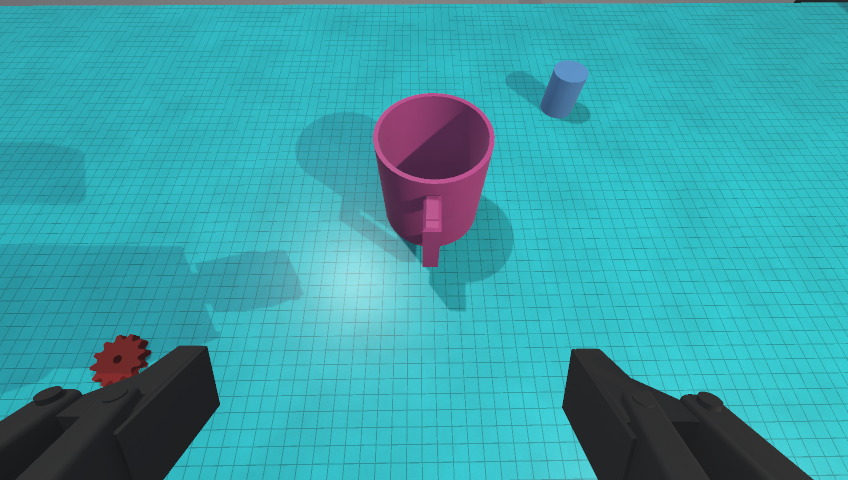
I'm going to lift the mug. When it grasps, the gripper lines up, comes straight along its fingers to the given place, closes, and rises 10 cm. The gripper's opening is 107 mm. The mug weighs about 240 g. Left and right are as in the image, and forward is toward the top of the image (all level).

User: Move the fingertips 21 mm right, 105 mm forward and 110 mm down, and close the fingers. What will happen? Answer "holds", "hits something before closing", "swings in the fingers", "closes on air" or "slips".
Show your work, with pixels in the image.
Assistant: Open fingertips: [365, 237] and [510, 238]
Their height above the table: 47 mm
Way in: clear.
The fingers overlap it by 28 mm from their tips.
Width at the pads: 11 mm
Once gripped, the pads press on it head-on.
Weight: about 240 g
Center of mass: [431, 187]
The pads can hold that.
Answer: holds
